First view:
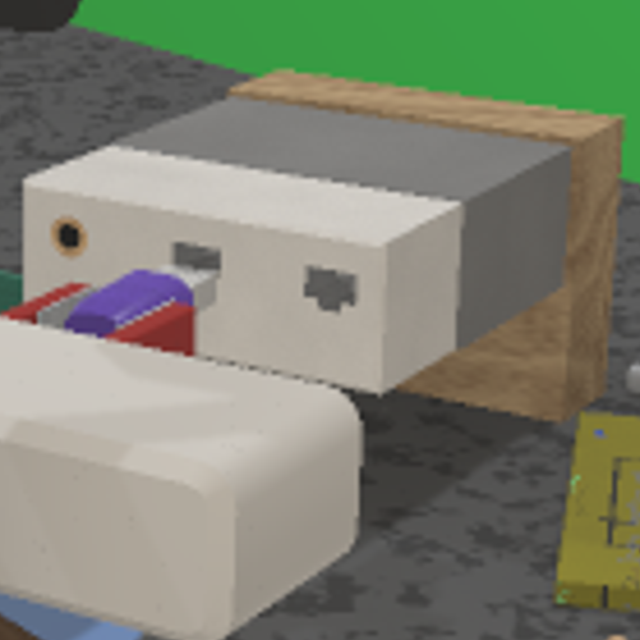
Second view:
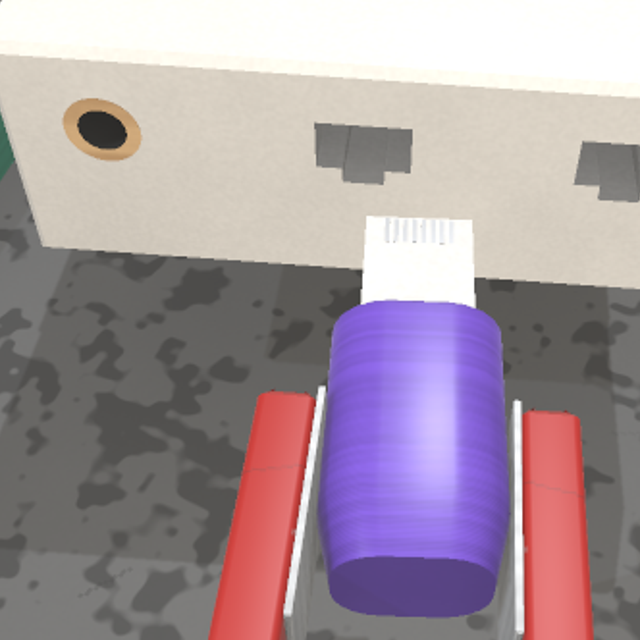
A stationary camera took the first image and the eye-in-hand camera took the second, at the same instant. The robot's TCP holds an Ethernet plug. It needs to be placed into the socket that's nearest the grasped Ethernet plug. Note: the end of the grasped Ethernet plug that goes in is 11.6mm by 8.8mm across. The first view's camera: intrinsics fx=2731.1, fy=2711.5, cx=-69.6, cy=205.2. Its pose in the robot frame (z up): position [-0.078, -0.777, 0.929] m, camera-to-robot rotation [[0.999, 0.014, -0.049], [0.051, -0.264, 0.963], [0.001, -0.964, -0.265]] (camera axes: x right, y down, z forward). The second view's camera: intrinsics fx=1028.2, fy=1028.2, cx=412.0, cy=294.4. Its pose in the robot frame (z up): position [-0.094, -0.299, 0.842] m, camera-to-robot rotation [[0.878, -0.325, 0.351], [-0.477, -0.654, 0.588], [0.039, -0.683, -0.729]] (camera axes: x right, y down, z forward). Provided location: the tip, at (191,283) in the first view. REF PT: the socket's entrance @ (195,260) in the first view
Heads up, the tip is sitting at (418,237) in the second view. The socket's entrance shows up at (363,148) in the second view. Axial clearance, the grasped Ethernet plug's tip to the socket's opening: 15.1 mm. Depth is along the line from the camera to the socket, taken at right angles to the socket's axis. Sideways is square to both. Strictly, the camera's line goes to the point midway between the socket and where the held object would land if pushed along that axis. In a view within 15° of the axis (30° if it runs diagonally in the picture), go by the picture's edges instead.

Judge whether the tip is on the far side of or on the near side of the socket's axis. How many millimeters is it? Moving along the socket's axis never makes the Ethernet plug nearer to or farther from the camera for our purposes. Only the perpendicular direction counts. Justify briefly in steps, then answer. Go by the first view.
The first view: tip at (191,283), socket at (195,260)
The second view: tip at (418,237), socket at (363,148)
Let g be the gap along the axis, d the offset away from the first view's camera, and s the offset downward in the first view
s ≈ 3.9 mm
In the first view it looks 2.8 mm out along the axis: 0.55 g + 0.84 d - 0.01 s = 2.8
In the second view it looks 7.5 mm across the axis (right is positive): -0.79 d + 0.62 s = 7.5
Solving: g = 15.0 mm, d = -6.4 mm
=> 6.4 mm to the near side

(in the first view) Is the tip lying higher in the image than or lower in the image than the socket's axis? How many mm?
3.9 mm lower

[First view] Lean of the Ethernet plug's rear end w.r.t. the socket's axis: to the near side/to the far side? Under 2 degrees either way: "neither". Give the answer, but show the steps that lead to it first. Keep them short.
If it were straight, the Ethernet plug would be seen about 33° from end-on
It's seen about 32° from end-on
Its rear end leans 33 - 32 = 1° to the near side, so its tip points to the far side
=> neither

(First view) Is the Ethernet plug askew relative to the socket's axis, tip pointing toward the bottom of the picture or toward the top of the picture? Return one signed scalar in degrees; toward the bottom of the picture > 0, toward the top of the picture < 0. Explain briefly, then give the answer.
Tip at (191,283)
30 mm back along its center line: (123,324)
If it were straight, that would be at (117,318)
The difference has a component of 7.6 px toward the bottom of the picture
At about 4.97 px/mm, that's 7.6 / 4.97 = 1.5 mm
Its rear end leans asin(1.5 / 30) = 3° that way, so its tip points toward the top of the picture
=> -3
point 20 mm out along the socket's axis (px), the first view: (148,282)
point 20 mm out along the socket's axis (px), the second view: (346,263)
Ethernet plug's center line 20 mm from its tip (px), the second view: (415,381)
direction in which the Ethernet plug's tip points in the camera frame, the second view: [0.02, -0.75, 0.66]
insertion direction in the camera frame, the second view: [0.06, -0.73, 0.68]
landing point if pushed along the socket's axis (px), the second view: (425,152)
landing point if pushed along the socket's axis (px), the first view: (226,266)

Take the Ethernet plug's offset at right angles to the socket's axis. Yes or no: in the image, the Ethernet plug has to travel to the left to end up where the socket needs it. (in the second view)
Yes

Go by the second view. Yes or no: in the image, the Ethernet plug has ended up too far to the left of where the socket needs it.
No
